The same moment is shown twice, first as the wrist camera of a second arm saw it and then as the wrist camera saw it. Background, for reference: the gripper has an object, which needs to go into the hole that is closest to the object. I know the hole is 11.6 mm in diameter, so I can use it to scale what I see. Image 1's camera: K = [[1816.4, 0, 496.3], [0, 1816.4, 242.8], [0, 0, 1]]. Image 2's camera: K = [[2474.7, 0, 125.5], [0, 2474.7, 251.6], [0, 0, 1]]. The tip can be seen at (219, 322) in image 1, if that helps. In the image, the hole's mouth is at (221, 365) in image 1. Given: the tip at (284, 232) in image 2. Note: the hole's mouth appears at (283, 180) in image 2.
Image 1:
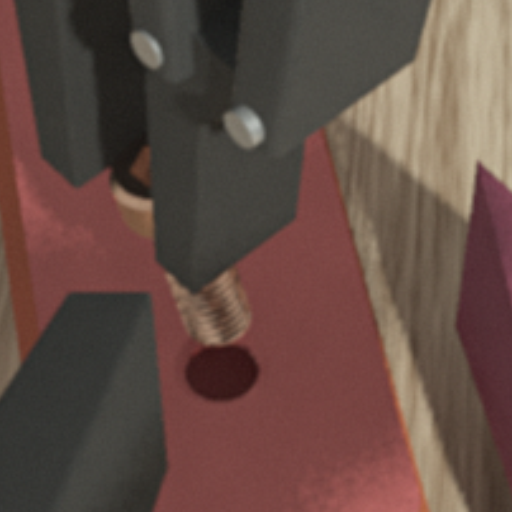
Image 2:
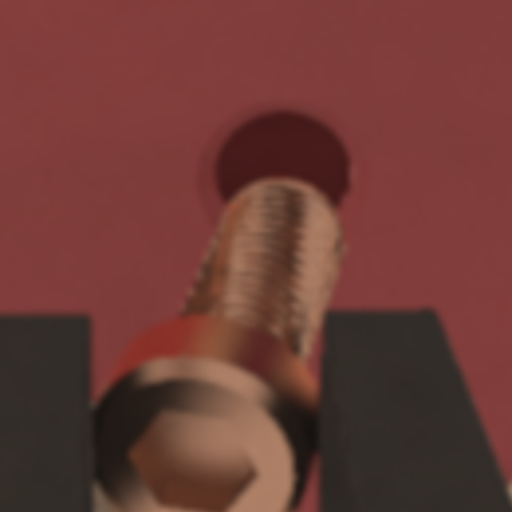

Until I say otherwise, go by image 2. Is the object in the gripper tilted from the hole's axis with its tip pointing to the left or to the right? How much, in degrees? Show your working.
Tip at (284, 232)
30 mm back along its center line: (208, 427)
If it were straight, that would be at (291, 405)
The difference has a component of 84.8 px to the left
At about 14.59 px/mm, that's 84.8 / 14.59 = 5.8 mm
Its rear end leans asin(5.8 / 30) = 11° that way, so its tip points to the right
=> 11° right
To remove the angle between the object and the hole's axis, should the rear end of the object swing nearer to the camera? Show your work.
Tip at (284, 232)
30 mm back along its center line: (208, 427)
If it were straight, that would be at (291, 405)
The difference has a component of 23.5 px further from the camera
At about 12.97 px/mm, that's 23.5 / 12.97 = 1.8 mm
Its rear end leans asin(1.8 / 30) = 3° that way, so its tip points nearer to the camera
=> yes
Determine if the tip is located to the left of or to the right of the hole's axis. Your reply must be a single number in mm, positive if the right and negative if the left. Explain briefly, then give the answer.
Tip at (284, 232), hole at (283, 180)
Gap along the axis ≈ 11.7 mm
Pushed straight in, it lands at (282, 177)
Its miss has a component of 0.6 px to the left
Scale that way ≈ 11.97 px/mm
Offset = 0.6 / 11.97 = 0.1 mm
=> -0.1
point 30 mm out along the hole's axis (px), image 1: (213, 252)
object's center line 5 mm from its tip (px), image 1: (212, 301)
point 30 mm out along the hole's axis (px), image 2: (289, 335)
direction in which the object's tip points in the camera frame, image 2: [0.23, -0.46, 0.86]
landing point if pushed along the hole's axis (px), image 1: (222, 364)
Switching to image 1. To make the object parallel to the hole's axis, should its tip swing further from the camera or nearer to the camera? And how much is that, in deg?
6° further
